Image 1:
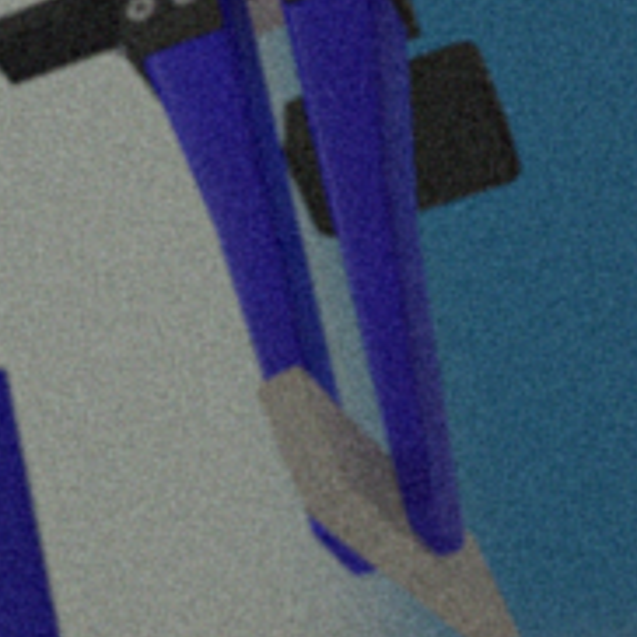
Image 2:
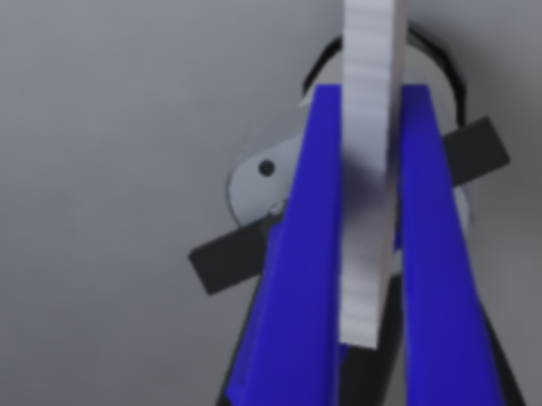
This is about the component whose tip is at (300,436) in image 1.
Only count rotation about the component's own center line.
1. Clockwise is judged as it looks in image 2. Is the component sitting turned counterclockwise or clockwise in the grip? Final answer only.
Clockwise

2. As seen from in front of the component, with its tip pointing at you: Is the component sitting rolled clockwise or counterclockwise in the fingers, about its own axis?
Counterclockwise

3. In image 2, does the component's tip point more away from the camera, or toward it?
Away
